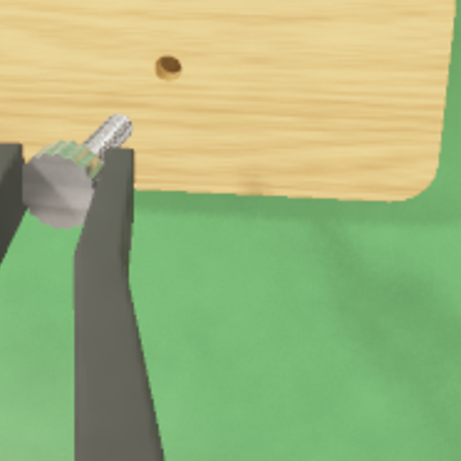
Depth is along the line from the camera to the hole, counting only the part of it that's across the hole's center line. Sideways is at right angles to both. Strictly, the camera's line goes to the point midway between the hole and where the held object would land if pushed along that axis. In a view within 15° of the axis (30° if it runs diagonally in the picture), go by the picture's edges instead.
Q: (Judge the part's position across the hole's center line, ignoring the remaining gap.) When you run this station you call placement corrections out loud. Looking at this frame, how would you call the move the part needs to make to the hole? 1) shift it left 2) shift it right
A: 2

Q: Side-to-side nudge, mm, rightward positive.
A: 3.0 mm

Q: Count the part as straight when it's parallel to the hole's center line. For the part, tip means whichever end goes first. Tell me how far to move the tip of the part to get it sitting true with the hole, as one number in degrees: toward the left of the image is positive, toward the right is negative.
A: 7°

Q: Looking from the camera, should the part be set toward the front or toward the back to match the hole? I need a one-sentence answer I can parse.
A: It should be set toward the front.

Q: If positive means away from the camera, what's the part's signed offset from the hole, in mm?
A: +2.1 mm
